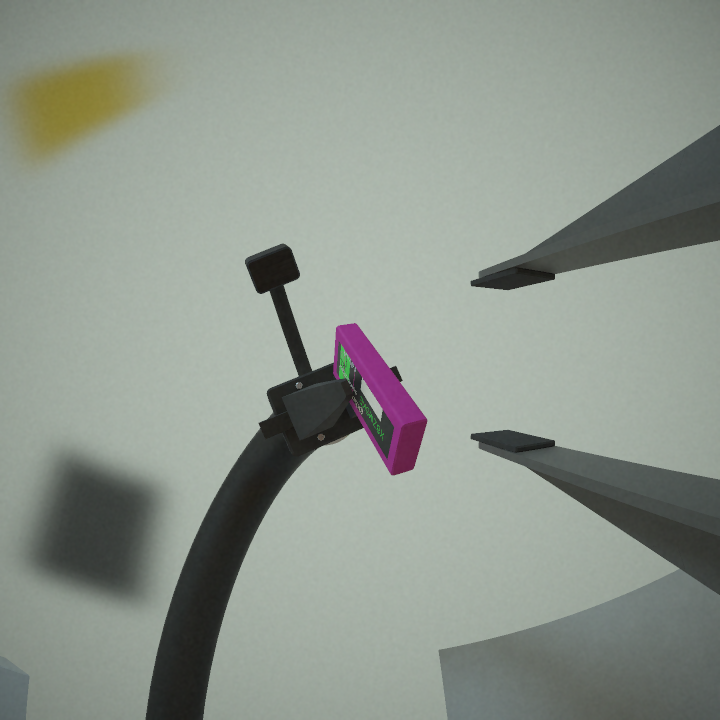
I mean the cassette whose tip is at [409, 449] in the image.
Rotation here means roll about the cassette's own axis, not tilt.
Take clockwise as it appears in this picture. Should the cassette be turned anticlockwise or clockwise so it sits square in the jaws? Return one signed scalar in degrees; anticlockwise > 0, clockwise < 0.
13

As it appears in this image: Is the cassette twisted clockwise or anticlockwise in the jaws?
clockwise

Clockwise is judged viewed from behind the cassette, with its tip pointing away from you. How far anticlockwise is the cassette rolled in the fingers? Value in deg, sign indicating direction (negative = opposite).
13

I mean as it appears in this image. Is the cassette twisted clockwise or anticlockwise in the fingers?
clockwise
